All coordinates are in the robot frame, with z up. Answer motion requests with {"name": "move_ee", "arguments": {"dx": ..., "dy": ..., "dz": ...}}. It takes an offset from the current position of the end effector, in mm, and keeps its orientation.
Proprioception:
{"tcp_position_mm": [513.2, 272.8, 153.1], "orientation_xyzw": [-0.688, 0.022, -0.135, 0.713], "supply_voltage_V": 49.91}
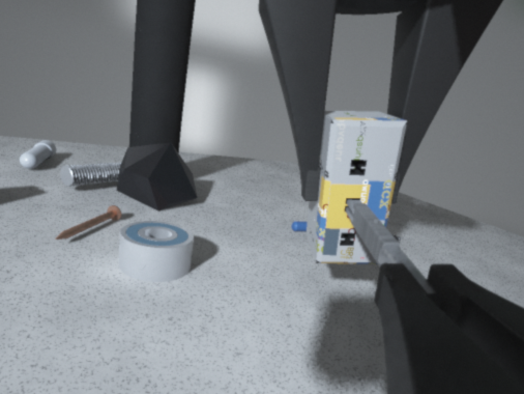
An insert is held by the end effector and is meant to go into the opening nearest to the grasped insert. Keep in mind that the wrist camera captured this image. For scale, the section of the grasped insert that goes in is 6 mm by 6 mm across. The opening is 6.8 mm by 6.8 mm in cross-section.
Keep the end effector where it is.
{"name": "move_ee", "arguments": {"dx": 0.0, "dy": 0.0, "dz": 0.0}}
